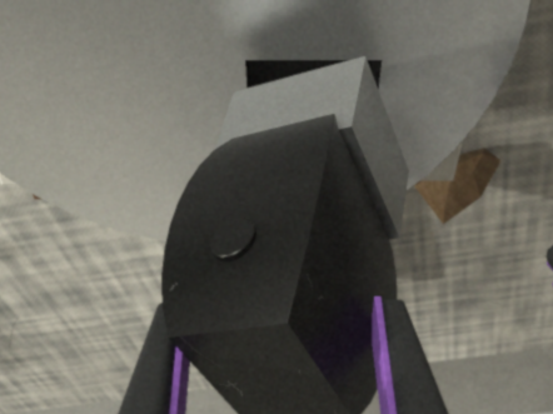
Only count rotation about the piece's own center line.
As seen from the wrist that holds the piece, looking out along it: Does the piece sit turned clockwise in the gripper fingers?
no
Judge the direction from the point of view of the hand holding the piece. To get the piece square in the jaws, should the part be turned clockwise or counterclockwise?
clockwise
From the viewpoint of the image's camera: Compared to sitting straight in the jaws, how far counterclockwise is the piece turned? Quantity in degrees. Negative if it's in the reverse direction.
24.3
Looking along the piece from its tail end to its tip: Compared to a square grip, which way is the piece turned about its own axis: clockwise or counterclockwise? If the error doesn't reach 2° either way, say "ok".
counterclockwise
